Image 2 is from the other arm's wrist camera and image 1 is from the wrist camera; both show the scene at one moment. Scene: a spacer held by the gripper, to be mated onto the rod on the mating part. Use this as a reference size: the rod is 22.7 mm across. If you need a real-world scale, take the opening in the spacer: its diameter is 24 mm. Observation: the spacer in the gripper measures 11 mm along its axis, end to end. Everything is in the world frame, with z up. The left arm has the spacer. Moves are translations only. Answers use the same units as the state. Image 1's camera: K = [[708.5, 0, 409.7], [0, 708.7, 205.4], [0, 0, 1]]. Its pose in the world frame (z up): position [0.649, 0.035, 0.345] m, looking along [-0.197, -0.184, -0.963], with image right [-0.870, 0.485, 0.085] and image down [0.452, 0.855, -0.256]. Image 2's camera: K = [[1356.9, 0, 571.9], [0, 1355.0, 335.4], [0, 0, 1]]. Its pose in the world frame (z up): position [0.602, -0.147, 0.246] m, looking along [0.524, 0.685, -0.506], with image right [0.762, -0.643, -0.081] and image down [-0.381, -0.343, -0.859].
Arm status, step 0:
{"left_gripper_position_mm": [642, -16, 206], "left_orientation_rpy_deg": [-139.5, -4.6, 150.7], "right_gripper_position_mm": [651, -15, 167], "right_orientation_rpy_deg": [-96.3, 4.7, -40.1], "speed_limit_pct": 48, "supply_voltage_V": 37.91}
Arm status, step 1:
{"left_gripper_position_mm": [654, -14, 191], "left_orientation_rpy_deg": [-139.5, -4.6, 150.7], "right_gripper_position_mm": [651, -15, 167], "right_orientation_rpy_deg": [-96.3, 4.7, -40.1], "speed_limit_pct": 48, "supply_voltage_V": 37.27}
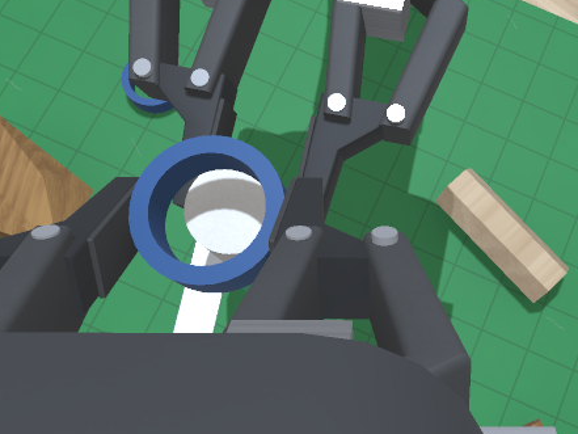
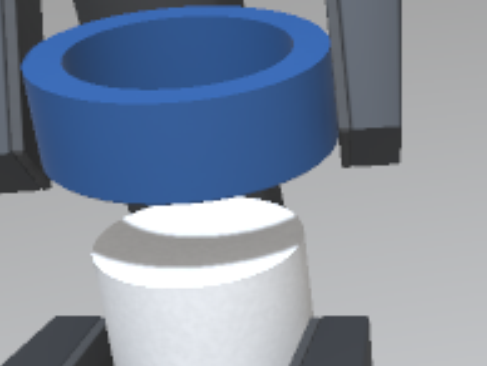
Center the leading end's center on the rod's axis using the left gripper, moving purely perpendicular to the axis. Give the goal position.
[651, -19, 191]

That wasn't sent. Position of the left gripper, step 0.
[642, -16, 206]
